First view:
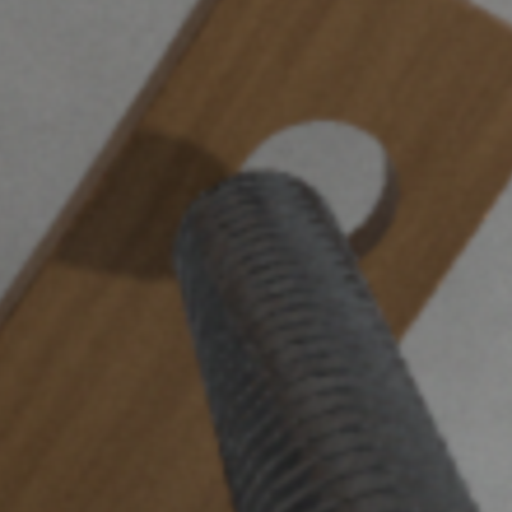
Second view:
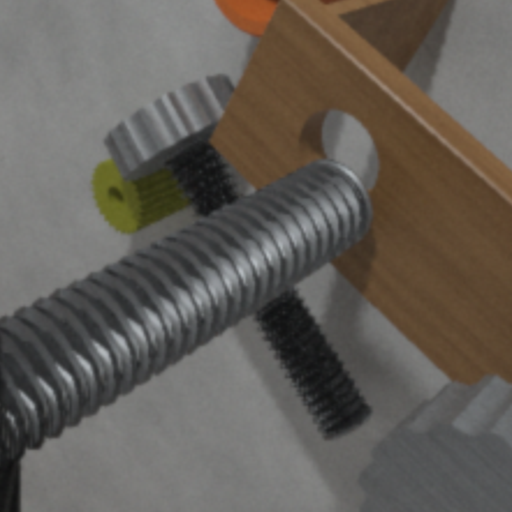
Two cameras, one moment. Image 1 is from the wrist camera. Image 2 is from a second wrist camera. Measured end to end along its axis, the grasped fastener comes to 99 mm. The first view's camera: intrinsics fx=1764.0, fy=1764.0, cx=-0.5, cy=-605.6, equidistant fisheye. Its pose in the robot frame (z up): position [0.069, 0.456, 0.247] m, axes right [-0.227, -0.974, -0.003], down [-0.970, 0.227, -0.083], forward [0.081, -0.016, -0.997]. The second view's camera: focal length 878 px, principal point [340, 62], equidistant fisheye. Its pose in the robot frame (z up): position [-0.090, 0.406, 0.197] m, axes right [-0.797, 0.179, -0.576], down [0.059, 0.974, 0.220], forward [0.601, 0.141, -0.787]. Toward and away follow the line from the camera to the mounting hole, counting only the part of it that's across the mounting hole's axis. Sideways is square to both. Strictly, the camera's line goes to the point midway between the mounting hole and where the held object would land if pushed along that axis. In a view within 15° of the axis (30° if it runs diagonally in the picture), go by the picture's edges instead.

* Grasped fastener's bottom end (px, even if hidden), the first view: [255, 241]
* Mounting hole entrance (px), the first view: [316, 199]
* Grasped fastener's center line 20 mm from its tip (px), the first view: [286, 331]
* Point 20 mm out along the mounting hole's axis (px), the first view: [354, 280]
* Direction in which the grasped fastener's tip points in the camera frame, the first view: [0.00, 0.07, 1.00]
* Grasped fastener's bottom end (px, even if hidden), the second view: [335, 201]
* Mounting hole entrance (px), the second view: [337, 156]
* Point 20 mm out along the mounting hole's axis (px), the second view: [260, 195]
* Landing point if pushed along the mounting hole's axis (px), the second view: [349, 194]
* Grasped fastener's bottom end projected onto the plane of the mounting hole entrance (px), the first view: [249, 226]
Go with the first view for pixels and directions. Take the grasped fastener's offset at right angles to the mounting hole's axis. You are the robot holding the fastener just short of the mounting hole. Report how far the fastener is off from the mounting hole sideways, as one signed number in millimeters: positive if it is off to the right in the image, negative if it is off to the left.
-6.8 mm
